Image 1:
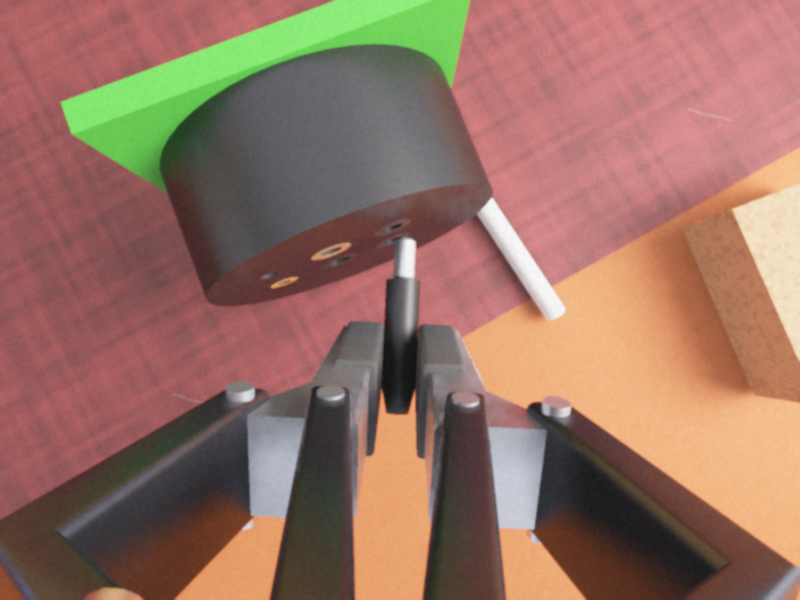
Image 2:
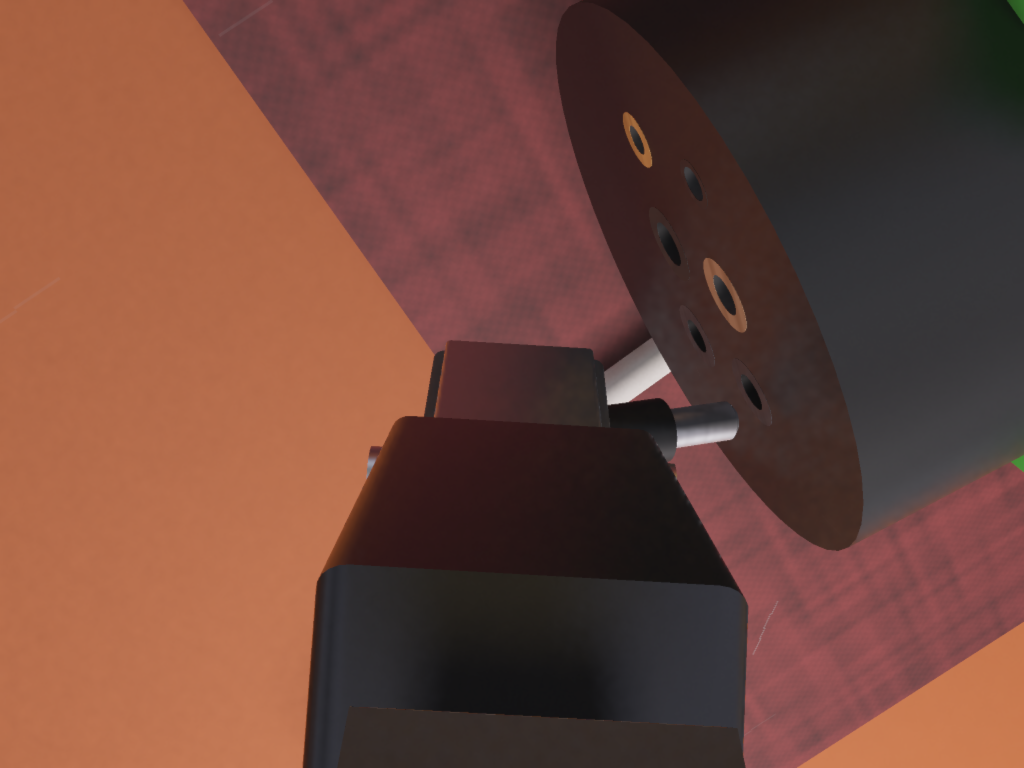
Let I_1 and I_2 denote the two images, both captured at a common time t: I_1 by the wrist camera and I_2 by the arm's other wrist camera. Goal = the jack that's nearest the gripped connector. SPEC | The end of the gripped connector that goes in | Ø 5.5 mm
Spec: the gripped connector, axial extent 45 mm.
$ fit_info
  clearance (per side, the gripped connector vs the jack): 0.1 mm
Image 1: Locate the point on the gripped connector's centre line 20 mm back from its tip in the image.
[401, 315]
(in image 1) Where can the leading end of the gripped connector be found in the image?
[405, 239]
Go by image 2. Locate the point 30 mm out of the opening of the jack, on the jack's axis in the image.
[563, 488]
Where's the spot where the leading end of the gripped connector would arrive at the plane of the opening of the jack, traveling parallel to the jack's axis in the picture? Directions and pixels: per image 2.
[758, 406]
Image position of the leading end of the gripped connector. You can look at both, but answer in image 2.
[731, 419]
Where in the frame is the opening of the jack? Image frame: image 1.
[392, 227]
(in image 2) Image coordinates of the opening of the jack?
[751, 392]
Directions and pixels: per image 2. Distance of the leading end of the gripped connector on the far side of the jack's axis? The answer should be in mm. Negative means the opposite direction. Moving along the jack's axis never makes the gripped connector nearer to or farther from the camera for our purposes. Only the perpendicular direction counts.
1
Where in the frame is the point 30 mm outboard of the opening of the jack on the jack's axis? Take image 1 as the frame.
[434, 333]
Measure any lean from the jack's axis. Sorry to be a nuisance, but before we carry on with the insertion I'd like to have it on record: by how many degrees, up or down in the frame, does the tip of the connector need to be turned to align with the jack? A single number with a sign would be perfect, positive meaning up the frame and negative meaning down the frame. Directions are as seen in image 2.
+17°
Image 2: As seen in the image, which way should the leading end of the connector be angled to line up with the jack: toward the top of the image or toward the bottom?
top
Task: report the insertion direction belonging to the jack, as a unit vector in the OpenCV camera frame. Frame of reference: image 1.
[-0.36, -0.93, 0.07]
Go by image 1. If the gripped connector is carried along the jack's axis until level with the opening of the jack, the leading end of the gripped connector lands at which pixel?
[399, 224]
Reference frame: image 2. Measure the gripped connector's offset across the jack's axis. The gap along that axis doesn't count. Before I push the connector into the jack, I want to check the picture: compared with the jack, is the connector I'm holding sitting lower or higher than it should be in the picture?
lower
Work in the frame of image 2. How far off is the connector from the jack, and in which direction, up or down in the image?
2 mm down
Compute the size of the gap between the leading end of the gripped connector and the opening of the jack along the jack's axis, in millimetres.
4
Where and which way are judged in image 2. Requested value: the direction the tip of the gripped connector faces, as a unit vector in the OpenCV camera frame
[0.94, -0.12, 0.31]
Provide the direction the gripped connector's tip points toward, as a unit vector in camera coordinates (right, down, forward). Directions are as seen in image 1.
[0.05, -0.99, 0.10]
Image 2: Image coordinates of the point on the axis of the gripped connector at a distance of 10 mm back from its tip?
[668, 429]
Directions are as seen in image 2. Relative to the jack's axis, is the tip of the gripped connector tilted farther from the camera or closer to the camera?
Farther
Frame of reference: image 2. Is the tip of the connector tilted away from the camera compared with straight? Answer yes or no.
yes
